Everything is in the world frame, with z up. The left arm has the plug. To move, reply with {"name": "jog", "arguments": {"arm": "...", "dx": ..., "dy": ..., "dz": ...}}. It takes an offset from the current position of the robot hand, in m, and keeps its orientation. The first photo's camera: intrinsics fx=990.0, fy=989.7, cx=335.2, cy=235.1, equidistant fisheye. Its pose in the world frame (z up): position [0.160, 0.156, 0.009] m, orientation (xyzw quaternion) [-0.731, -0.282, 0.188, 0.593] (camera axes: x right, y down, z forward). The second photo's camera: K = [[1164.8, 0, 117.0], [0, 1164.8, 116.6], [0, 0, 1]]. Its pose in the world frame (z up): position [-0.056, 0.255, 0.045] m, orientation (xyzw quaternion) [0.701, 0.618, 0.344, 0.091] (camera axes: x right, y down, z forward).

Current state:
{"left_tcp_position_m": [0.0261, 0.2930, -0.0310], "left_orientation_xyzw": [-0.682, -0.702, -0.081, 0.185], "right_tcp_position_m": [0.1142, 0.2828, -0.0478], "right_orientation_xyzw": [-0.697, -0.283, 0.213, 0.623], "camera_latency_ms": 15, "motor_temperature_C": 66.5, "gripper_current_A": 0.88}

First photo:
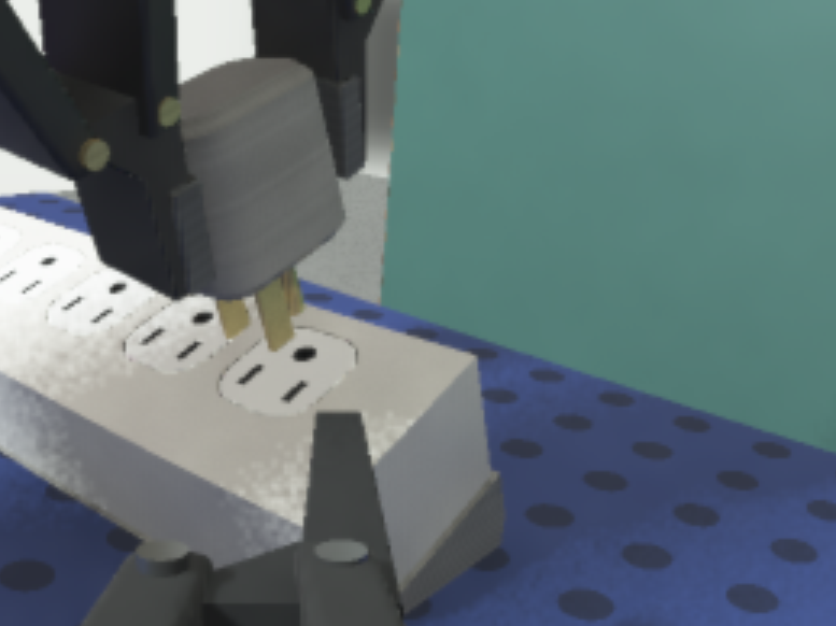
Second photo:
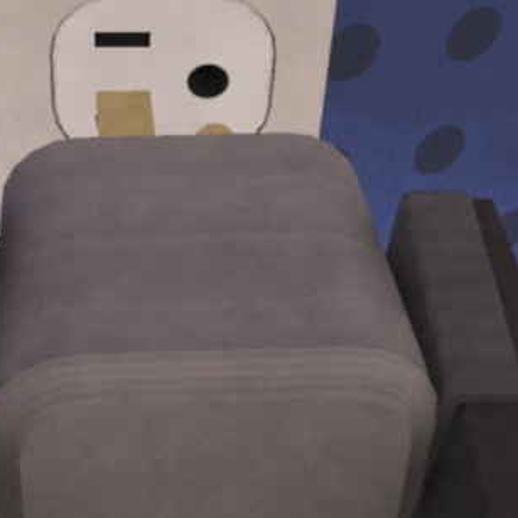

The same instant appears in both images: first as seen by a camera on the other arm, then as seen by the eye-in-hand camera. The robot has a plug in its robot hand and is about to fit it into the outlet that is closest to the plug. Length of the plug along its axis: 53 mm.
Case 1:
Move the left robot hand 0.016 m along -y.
{"name": "jog", "arguments": {"arm": "left", "dx": 0.0000, "dy": -0.0160, "dz": 0.0000}}
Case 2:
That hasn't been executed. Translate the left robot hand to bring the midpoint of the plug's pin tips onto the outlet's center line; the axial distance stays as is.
{"name": "jog", "arguments": {"arm": "left", "dx": -0.0003, "dy": 0.0000, "dz": 0.0000}}
